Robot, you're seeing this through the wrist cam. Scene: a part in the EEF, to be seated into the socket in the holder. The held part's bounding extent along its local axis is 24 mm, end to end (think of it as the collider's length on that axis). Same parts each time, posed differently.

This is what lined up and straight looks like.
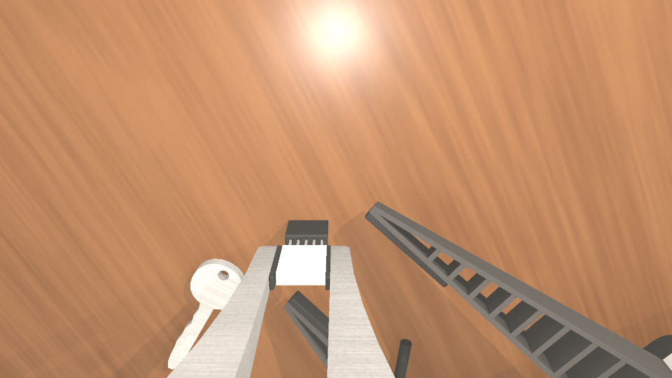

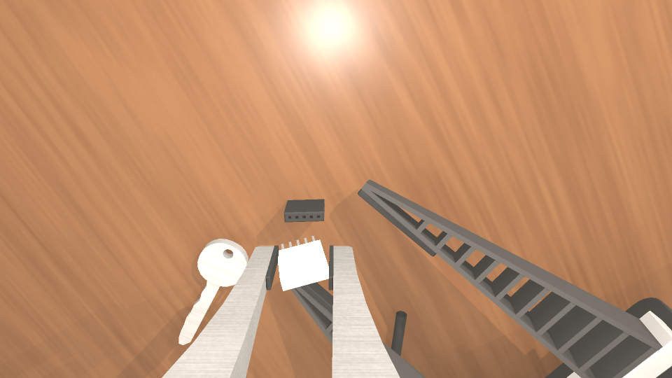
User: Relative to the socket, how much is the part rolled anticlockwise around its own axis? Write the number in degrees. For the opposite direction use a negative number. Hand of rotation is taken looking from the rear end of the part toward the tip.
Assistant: 10

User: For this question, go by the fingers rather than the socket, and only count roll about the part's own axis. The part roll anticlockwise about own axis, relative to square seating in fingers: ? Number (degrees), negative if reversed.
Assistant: 11

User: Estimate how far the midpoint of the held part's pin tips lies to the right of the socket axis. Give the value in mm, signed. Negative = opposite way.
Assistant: -0.7

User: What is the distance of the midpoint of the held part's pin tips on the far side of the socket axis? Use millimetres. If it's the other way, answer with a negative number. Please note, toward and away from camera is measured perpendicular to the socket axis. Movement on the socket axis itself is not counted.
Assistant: 3.0
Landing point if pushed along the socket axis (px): [300, 224]

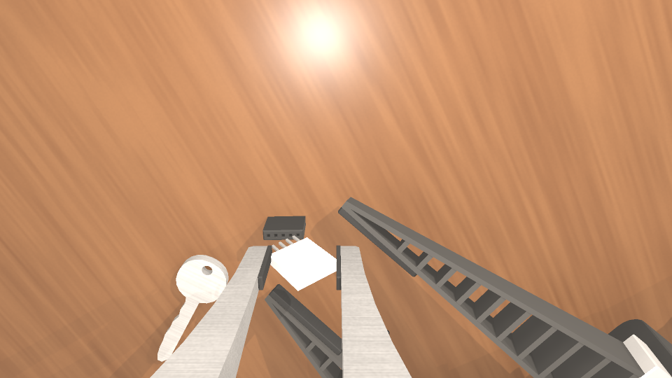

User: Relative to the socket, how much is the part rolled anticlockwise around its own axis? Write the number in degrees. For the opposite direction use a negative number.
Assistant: 8

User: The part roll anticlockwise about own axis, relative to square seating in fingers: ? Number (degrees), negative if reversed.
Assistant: 9

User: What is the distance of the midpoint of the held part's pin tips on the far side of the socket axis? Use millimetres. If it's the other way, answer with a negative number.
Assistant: -1.8
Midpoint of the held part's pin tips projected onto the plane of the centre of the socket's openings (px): [283, 230]

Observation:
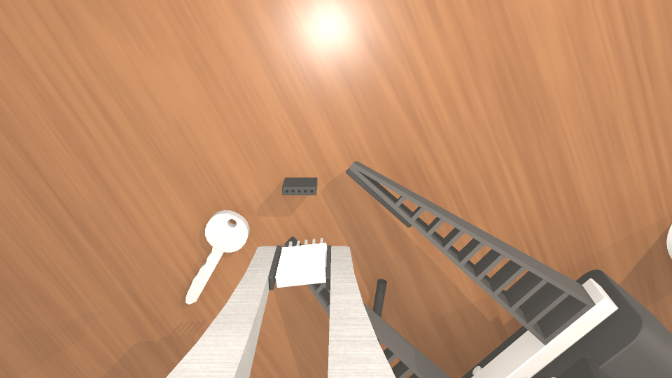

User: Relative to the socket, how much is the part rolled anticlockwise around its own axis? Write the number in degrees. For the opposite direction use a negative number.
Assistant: 7

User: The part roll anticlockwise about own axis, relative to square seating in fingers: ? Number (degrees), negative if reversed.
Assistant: 7

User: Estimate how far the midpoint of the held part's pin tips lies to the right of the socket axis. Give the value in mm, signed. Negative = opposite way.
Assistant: 5.8

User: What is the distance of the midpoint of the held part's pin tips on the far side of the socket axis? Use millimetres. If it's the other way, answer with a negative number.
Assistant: 1.6
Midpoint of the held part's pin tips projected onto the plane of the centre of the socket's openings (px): [312, 197]

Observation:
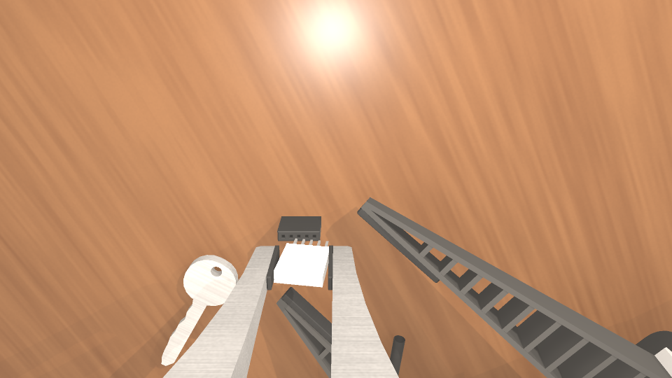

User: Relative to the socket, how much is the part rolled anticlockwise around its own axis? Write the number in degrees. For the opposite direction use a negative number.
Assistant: -2

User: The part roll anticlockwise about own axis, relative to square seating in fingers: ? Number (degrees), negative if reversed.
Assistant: -2

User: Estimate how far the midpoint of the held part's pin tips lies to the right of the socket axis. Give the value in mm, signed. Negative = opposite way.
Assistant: 4.4

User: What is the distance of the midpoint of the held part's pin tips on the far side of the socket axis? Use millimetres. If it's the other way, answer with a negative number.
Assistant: 0.5
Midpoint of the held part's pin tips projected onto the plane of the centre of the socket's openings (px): [311, 239]

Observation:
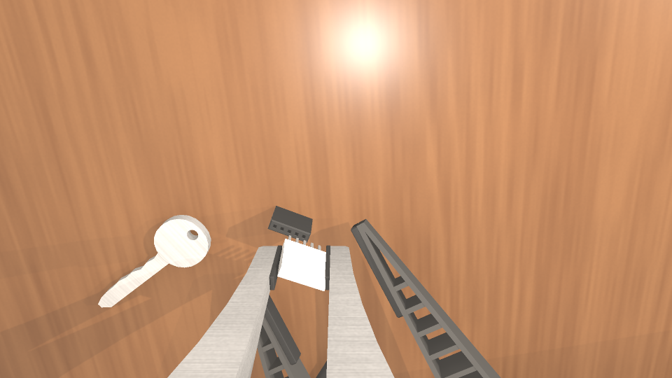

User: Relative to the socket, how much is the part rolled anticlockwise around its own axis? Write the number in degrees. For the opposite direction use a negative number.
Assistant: 0

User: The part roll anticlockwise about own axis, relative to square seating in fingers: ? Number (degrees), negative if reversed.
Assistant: -22

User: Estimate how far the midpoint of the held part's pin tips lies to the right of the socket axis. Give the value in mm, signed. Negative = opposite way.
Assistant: 5.5

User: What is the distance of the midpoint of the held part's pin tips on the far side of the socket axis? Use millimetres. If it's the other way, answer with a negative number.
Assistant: 1.0
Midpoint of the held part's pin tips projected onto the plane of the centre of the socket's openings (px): [305, 237]

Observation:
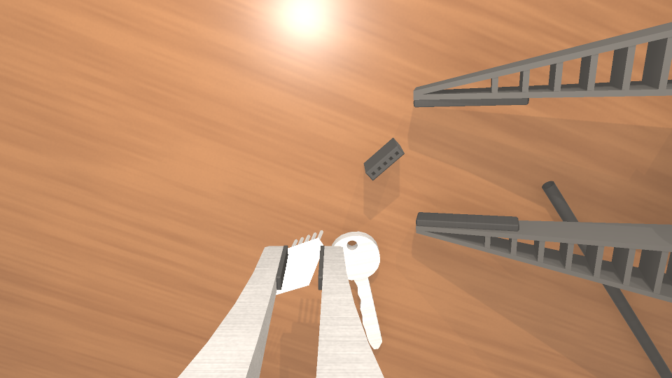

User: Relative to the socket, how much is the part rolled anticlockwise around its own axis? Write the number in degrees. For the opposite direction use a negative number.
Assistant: -14

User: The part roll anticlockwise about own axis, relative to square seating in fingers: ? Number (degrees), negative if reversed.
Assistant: 31

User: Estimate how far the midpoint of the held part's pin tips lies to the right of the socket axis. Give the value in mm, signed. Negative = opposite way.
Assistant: -26.0

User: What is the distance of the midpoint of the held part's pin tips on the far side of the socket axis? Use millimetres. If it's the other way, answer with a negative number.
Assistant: 19.9
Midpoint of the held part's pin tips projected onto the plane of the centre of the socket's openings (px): [310, 223]

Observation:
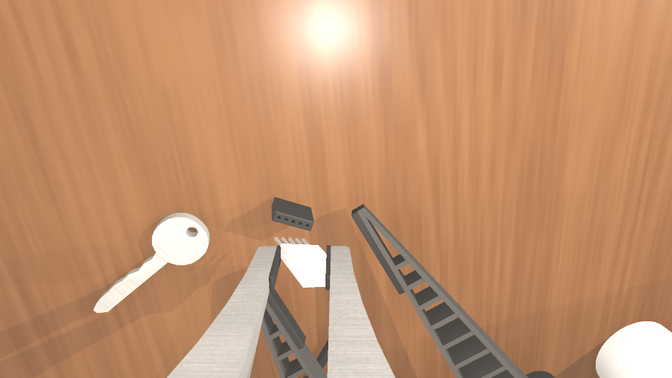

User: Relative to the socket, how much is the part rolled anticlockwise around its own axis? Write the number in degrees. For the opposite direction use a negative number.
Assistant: 1

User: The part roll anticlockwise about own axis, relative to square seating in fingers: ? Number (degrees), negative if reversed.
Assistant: -23

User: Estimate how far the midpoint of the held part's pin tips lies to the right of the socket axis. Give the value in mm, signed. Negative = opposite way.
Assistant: -1.9

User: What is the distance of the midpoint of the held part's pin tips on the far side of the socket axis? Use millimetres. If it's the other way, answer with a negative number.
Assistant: 1.6
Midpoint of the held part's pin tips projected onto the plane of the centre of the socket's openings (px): [288, 226]
